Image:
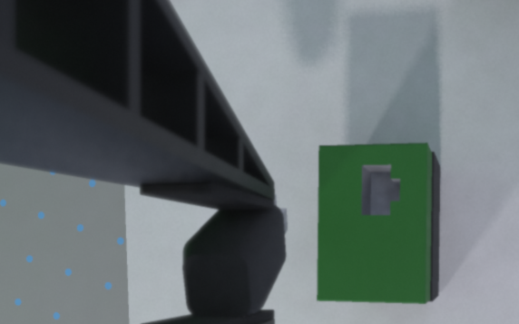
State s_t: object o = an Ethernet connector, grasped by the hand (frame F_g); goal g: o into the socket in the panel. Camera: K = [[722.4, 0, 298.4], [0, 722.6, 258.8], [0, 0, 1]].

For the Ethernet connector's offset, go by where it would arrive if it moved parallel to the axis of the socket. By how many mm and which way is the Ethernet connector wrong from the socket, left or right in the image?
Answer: 24.5 mm left
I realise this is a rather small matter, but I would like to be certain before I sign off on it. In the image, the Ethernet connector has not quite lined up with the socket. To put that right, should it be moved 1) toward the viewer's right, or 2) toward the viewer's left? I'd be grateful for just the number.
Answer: 1
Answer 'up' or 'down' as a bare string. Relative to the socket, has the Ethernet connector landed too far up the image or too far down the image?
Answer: down
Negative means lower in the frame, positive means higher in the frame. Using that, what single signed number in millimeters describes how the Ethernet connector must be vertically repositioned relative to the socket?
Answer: +7.1 mm
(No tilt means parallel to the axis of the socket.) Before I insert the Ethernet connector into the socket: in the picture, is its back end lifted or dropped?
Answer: Dropped
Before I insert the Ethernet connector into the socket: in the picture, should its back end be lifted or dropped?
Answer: Lifted
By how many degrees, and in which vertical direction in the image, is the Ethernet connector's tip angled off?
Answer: 17° up
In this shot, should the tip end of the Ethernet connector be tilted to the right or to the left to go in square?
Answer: It should be tilted to the right.
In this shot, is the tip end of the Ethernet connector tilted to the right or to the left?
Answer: It's tilted to the left.
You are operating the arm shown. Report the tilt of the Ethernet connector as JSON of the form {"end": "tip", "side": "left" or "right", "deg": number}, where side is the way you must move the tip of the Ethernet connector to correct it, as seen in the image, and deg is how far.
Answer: {"end": "tip", "side": "right", "deg": 6}
